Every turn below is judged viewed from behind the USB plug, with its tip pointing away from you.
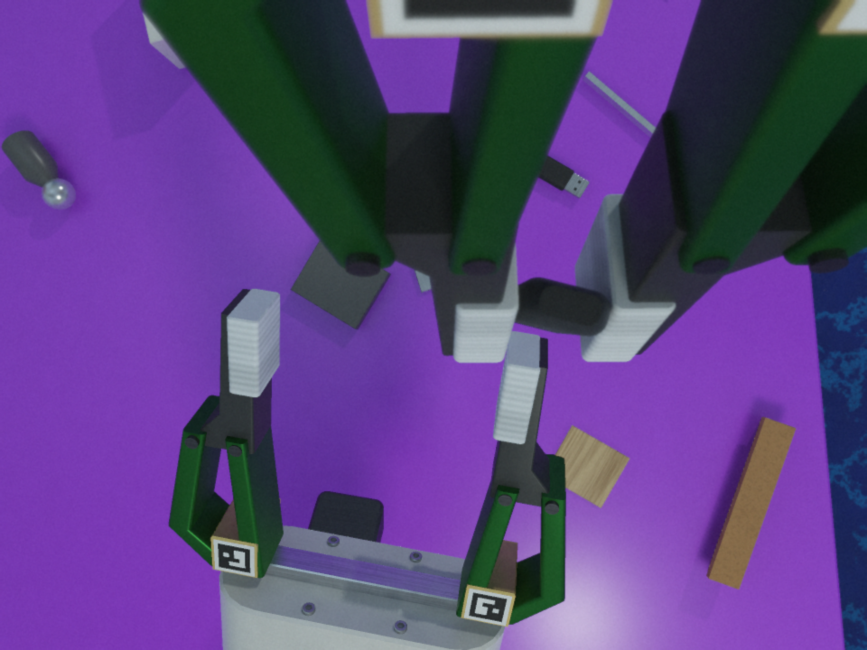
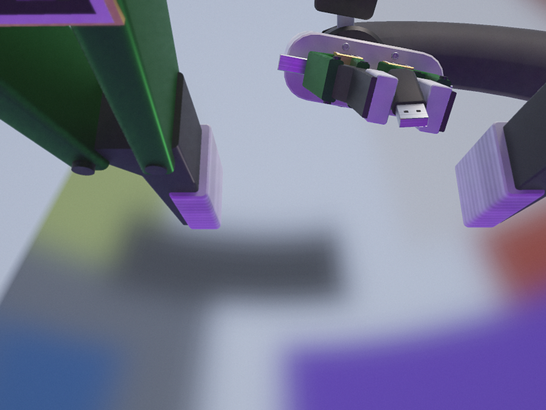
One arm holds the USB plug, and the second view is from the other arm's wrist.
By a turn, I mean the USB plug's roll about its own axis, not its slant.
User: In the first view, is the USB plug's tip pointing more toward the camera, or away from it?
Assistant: Away
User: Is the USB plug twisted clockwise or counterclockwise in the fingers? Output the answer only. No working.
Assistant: Clockwise
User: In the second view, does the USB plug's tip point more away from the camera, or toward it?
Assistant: Toward
